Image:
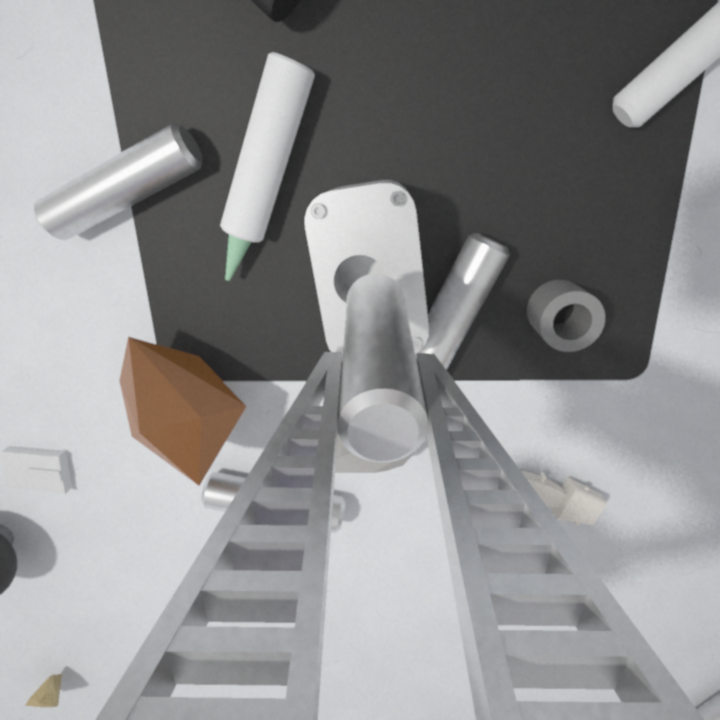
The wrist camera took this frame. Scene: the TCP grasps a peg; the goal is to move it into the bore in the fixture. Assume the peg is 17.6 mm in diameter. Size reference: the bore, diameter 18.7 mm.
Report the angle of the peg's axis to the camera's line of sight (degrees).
22

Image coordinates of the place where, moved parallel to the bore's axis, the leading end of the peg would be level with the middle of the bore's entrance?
(377, 282)

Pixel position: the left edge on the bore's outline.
(333, 281)

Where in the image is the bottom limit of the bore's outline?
(359, 307)

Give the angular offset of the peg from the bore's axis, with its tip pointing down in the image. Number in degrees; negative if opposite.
-8

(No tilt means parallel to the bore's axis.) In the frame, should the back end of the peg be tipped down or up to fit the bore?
up

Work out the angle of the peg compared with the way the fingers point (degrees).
0

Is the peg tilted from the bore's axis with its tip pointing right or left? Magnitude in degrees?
3° left

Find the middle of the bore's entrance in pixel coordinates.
(359, 281)

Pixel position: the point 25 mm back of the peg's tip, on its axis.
(377, 334)

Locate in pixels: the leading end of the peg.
(375, 298)

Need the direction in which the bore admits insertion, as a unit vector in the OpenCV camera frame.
[0.06, -0.36, 0.93]

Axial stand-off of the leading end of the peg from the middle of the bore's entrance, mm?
Hard to tell when looking along the axis: roughly 19 to 38 mm. A look from the side would settle it.
